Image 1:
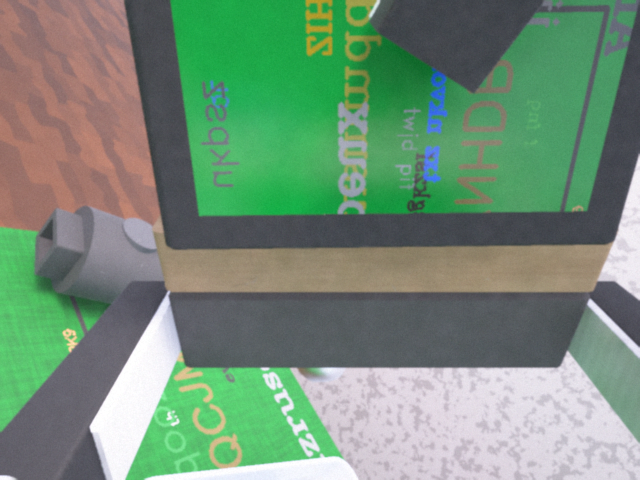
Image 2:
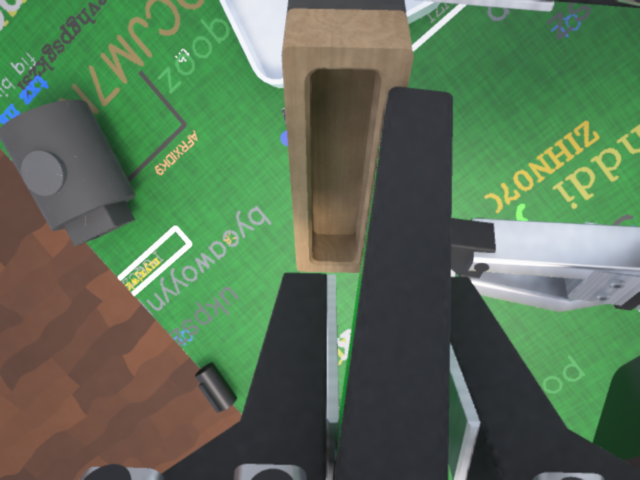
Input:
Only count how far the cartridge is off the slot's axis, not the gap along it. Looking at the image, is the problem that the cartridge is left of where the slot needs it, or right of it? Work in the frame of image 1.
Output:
It's right of it.
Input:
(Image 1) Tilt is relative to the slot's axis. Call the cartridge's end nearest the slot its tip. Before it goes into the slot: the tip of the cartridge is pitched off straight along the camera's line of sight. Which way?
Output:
Toward the lens
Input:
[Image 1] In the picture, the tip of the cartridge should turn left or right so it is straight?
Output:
left
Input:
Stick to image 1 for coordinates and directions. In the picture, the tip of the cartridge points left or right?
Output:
right
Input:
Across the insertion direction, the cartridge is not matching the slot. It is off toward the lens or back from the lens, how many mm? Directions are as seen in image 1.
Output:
Toward the lens, 12.5 mm.
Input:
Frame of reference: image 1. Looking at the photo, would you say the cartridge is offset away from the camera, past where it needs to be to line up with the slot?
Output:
No
